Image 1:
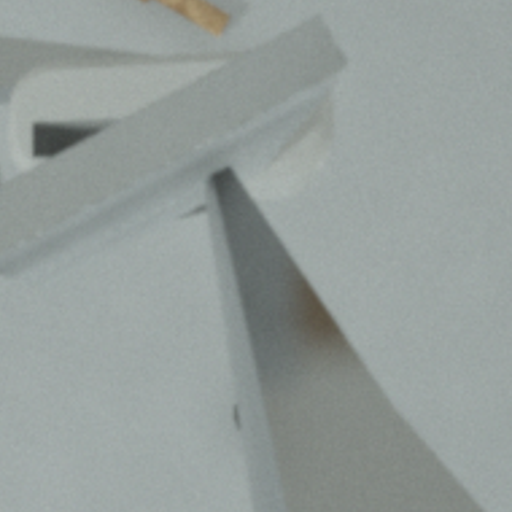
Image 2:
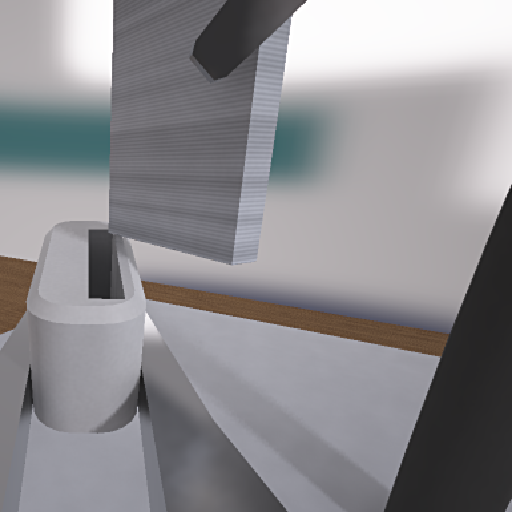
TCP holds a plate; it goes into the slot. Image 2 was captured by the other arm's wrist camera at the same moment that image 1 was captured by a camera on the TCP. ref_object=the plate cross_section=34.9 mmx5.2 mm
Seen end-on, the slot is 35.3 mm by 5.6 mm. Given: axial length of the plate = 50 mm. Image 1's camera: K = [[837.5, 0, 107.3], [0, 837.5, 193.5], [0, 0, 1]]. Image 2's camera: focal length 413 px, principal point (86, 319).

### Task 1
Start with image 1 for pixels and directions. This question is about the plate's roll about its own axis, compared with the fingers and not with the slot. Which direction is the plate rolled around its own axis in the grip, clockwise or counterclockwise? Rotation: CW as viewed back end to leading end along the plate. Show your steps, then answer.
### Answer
Across its leading end, its midline runs from (34, 275) to (250, 157)
Square in the fingers, that would run from (20, 216) to (267, 215)
So it's rolled about 28° counterclockwise
Final answer: counterclockwise
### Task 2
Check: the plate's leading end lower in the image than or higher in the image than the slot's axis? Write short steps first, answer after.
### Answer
Leading end at (143, 216), slot at (148, 135)
Gap along the axis ≈ 2.7 mm
Pushed straight in, it lands at (145, 218)
Its miss has a component of 82.4 px down in the image
Scale that way ≈ 6.77 px/mm
Offset = 82.4 / 6.77 = 12.2 mm
Final answer: lower
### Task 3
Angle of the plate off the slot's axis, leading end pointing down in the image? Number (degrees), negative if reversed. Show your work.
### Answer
Leading end at (143, 216)
50 mm back along its center line: (152, 138)
If it were straight, that would be at (60, 144)
The difference has a component of 4.7 px up in the image
At about 11.81 px/mm, that's 4.7 / 11.81 = 0.4 mm
Its back end leans asin(0.4 / 50) = 0° that way
Final answer: 0
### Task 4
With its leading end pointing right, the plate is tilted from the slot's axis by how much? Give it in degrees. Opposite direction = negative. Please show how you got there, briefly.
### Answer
Leading end at (143, 216)
50 mm back along its center line: (152, 138)
If it were straight, that would be at (60, 144)
The difference has a component of 90.2 px right
At about 11.86 px/mm, that's 90.2 / 11.86 = 7.6 mm
Its back end leans asin(7.6 / 50) = 9° that way, so its leading end points left
Final answer: -9
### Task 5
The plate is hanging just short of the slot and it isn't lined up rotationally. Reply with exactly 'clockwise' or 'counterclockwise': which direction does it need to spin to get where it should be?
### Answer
clockwise
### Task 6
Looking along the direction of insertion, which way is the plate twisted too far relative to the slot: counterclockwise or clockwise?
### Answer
counterclockwise
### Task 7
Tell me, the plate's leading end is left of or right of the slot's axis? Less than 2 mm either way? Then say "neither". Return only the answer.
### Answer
neither
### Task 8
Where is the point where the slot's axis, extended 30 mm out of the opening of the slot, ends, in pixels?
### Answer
(112, 78)
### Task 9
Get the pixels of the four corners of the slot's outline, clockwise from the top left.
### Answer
(32, 122), (270, 112), (271, 150), (31, 158)
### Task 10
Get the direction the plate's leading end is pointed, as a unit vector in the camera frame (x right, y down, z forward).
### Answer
[0.03, 0.15, 0.99]
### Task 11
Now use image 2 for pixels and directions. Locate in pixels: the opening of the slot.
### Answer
(103, 257)
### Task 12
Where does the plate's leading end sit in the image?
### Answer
(169, 245)
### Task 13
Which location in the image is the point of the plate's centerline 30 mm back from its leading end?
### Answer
(183, 56)
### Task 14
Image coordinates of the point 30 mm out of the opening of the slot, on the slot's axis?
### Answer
(108, 72)
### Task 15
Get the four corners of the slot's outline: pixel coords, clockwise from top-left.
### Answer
(88, 229), (113, 229), (125, 299), (88, 298)
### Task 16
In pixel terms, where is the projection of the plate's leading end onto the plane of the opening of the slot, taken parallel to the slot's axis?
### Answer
(168, 258)
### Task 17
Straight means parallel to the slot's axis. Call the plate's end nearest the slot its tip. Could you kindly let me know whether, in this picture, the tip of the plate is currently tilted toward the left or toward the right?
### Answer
The tip is tilted toward the right.
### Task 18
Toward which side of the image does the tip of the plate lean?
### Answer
Right
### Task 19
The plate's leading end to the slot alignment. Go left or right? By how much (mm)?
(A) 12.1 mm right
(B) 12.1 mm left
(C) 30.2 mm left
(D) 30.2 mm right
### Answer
B
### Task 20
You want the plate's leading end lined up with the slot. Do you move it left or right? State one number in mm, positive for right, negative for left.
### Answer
-12.1
